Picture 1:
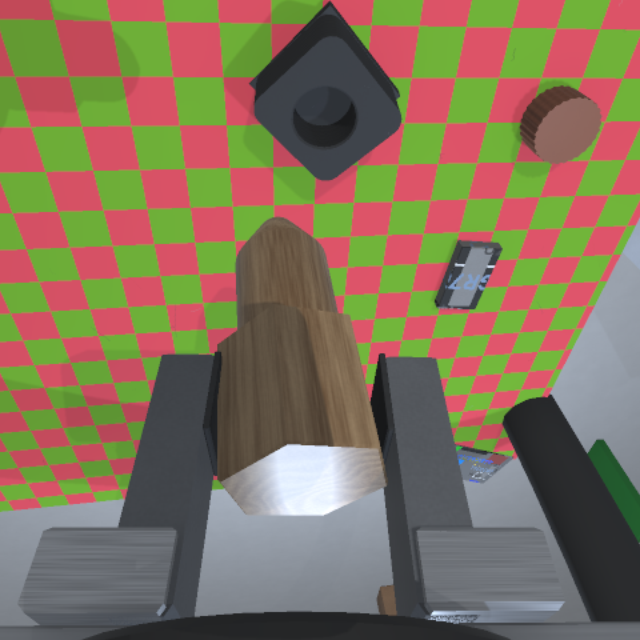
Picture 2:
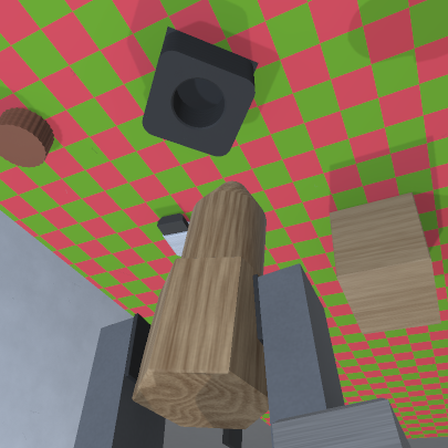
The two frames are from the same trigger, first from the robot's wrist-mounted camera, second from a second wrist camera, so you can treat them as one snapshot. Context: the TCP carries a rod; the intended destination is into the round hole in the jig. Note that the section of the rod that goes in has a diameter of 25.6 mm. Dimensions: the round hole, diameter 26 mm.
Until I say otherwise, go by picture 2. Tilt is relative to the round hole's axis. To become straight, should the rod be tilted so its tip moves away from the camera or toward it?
It should be tilted so its tip moves away from the camera.

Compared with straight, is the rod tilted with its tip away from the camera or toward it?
It's tilted with its tip toward the camera.

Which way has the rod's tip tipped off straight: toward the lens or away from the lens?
Toward the lens, by 2°.

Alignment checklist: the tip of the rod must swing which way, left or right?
left

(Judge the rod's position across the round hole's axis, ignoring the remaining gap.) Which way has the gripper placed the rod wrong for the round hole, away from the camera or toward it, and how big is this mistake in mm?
Toward the camera, 7.0 mm.

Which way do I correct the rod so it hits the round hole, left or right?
left
